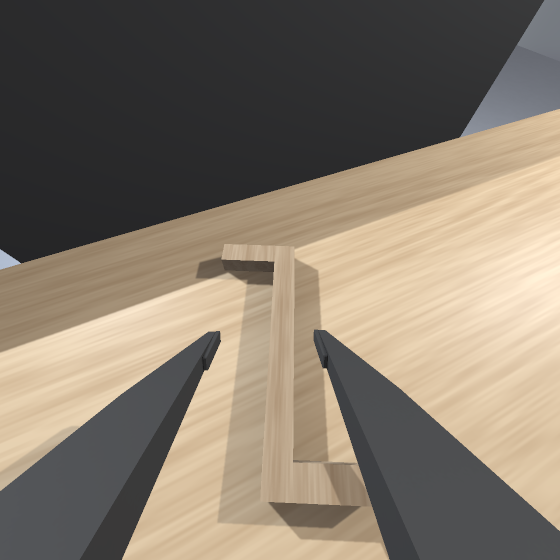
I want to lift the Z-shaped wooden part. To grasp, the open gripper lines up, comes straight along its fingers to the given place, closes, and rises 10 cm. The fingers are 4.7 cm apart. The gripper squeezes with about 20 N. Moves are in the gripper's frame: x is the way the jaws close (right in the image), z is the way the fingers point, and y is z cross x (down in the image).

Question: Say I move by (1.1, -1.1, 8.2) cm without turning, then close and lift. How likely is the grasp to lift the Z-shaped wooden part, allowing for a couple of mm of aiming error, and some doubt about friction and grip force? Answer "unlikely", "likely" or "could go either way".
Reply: likely

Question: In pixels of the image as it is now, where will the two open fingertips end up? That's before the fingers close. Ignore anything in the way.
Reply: (255, 278) and (312, 278)
